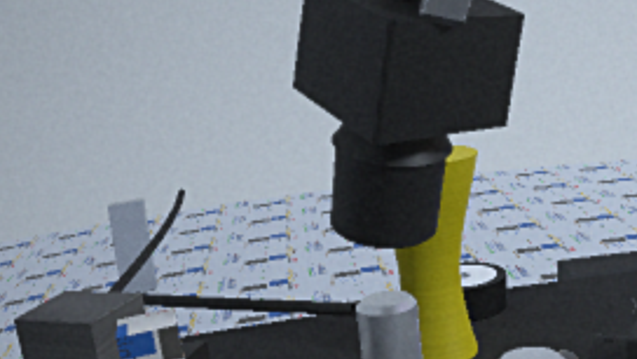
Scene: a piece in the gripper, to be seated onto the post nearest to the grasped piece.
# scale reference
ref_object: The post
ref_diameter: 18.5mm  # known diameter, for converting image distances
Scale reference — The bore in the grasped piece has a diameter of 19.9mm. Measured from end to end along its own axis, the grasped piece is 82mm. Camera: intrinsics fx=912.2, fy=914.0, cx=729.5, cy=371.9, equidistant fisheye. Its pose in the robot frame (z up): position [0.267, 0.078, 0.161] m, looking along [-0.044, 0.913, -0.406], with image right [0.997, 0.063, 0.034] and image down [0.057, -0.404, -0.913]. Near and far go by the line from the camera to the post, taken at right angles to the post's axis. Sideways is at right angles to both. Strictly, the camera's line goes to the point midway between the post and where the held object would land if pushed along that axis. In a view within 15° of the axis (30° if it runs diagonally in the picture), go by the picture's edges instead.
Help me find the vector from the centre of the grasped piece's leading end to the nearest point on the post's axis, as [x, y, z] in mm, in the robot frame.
[-5.5, 8.2, 0.0]
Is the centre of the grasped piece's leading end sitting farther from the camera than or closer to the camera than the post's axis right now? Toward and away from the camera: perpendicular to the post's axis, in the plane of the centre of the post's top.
closer
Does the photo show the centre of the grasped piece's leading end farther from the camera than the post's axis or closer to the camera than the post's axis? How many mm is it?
9.7 mm closer
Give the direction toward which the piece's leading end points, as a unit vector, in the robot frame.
[-0.24, 0.13, -0.96]
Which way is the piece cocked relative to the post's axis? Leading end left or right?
left
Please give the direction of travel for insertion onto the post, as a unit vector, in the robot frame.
[0.00, 0.00, -1.00]
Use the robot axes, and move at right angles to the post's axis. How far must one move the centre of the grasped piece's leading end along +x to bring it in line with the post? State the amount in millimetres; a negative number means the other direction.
-5.5
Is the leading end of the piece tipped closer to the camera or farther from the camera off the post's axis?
farther
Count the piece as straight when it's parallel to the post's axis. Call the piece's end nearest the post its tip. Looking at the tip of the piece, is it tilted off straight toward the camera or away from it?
Away
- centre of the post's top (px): (385, 298)
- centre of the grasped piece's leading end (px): (383, 223)
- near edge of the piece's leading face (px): (384, 249)
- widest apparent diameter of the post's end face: 48 px
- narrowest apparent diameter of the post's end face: 15 px
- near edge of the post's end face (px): (386, 306)
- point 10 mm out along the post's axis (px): (382, 265)
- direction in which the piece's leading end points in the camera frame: [-0.26, 0.81, 0.52]
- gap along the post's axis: 25.0 mm
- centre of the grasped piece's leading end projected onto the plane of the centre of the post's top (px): (391, 308)
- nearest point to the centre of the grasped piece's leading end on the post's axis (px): (378, 216)
